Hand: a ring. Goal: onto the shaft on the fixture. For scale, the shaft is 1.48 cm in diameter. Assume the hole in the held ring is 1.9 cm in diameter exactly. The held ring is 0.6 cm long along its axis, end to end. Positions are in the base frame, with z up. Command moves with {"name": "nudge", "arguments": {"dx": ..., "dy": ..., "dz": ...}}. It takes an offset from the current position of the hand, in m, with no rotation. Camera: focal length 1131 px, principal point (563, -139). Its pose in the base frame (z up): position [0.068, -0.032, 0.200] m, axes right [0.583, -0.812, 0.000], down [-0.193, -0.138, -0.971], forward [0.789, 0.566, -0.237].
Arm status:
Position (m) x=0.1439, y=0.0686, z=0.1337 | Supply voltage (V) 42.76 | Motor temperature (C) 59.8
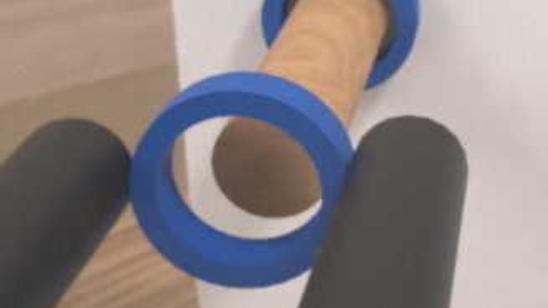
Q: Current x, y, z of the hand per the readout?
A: x=0.1439, y=0.0686, z=0.1337
